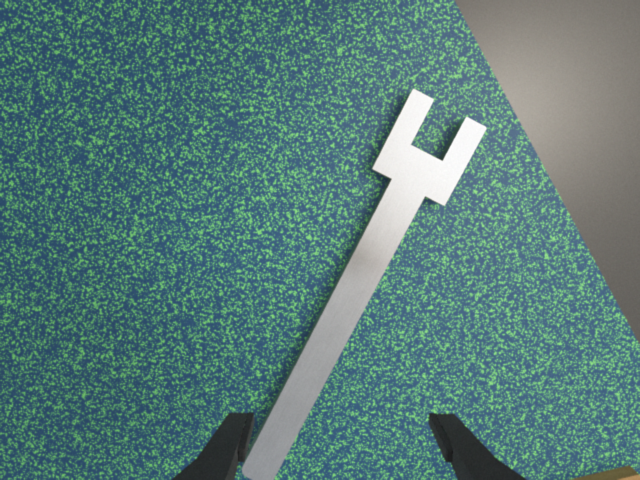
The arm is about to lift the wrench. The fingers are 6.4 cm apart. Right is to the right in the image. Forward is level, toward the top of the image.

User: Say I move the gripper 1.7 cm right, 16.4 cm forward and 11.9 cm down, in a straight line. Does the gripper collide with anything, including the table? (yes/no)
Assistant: no

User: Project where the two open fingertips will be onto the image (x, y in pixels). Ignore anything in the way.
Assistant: (306, 40) and (417, 42)

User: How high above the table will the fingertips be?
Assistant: 2.2 cm
